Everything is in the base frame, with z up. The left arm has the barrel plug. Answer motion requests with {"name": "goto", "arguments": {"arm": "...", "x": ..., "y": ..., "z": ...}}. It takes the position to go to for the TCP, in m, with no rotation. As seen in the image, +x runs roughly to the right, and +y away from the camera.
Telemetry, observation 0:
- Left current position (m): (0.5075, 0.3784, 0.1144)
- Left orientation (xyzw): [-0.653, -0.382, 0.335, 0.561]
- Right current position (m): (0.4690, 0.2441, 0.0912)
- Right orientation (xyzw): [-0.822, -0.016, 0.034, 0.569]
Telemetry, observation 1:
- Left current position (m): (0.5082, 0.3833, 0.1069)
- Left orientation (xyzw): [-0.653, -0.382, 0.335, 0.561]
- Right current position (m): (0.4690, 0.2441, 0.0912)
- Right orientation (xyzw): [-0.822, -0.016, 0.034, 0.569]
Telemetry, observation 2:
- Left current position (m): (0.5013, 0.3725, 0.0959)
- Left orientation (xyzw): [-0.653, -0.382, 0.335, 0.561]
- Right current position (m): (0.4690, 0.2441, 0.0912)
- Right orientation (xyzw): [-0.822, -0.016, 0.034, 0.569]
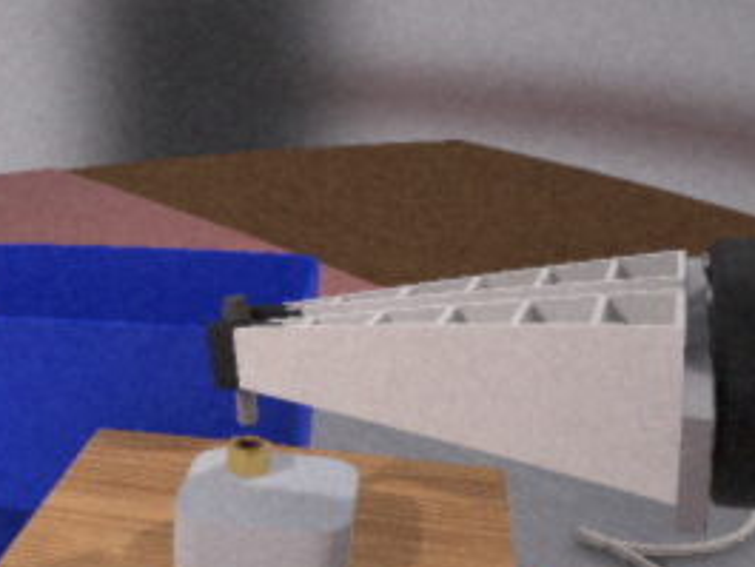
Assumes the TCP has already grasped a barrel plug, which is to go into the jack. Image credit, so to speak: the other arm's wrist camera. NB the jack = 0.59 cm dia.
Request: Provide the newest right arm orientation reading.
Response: [-0.822, -0.016, 0.034, 0.569]
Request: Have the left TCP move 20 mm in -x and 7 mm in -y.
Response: {"name": "goto", "arguments": {"arm": "left", "x": 0.4813, "y": 0.3655, "z": 0.0959}}
